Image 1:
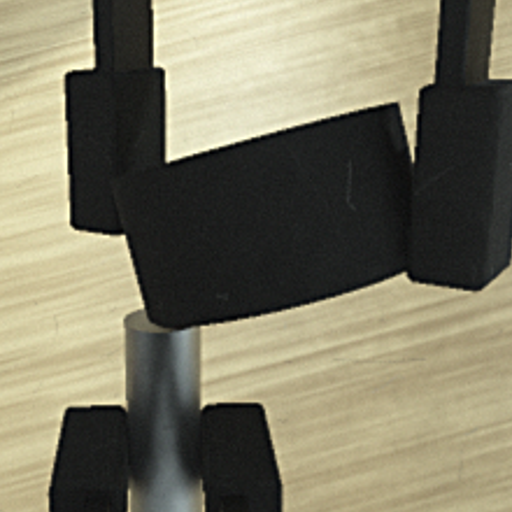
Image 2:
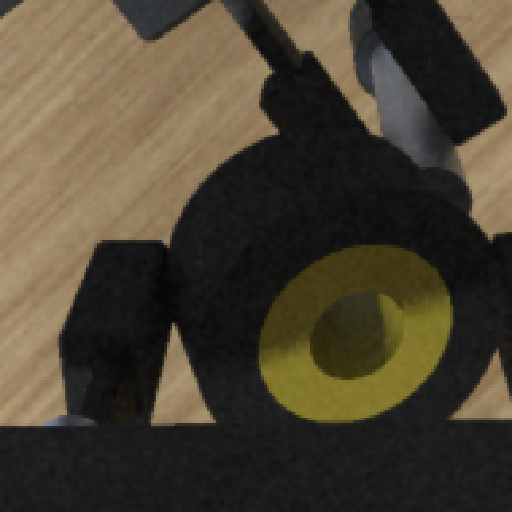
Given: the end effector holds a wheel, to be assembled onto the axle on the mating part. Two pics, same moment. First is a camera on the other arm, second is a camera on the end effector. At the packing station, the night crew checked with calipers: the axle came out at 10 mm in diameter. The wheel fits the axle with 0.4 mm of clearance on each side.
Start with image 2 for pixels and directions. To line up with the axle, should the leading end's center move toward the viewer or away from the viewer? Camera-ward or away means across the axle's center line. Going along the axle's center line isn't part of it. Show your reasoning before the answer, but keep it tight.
Image 2: leading end at (305, 257), axle at (431, 204)
Image 1: leading end at (288, 288), axle at (162, 319)
Let g be the gap along the axis, d the offset away from image 2's camera, and s the offset to the right in image 2
s ≈ -16.0 mm
In image 2 it looks 3.0 mm out along the axis: 0.42 g + 0.9 d + 0.12 s = 3.0
In image 1 it looks 3.5 mm out along the axis: 0.94 g + 0.3 d + 0.17 s = 3.5
Solving: g = 5.7 mm, d = 2.8 mm
So: toward
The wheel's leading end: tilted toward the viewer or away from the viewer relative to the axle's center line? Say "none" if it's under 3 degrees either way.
toward
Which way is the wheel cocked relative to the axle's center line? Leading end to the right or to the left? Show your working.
Leading end at (305, 257)
10 mm back along its center line: (333, 298)
If it were straight, that would be at (304, 298)
The difference has a component of 27.7 px to the right
At about 8.86 px/mm, that's 27.7 / 8.86 = 3.1 mm
Its back end leans asin(3.1 / 10) = 18° that way, so its leading end points to the left
So: left
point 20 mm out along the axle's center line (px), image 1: (159, 164)
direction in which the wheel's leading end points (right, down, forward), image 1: [0.26, 0.96, 0.11]
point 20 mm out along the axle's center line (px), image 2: (449, 282)
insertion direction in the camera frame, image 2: [0.02, -0.36, 0.93]
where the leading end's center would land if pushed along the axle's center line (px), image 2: (306, 236)
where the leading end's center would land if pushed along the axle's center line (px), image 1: (287, 331)
